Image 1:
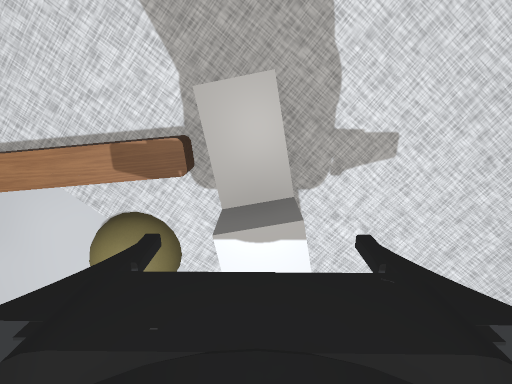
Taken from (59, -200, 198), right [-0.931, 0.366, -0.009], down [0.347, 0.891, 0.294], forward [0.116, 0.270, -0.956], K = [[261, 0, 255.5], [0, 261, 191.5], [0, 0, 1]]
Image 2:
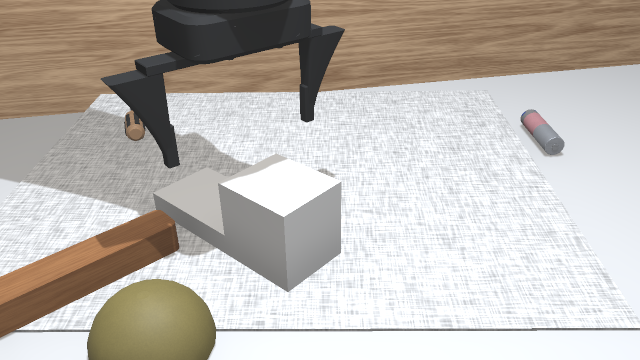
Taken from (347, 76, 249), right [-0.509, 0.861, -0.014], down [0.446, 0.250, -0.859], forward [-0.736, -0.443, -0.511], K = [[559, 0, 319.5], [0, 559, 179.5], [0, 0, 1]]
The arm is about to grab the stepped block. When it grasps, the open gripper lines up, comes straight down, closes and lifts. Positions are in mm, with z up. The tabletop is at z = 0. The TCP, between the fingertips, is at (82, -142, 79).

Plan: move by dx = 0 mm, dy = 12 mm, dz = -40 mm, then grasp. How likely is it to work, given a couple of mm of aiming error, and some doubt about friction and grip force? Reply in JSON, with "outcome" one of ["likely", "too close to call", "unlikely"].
{"outcome": "likely"}

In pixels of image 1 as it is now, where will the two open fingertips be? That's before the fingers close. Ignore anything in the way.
(190, 227) and (337, 228)

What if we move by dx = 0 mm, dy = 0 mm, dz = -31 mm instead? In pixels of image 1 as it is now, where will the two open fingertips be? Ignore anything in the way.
(179, 216) and (337, 217)

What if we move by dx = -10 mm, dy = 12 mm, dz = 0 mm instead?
(189, 253) and (380, 254)

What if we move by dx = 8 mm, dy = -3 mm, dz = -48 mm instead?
(174, 206) and (317, 207)

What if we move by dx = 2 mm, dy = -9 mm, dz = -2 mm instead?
(150, 224) and (344, 225)
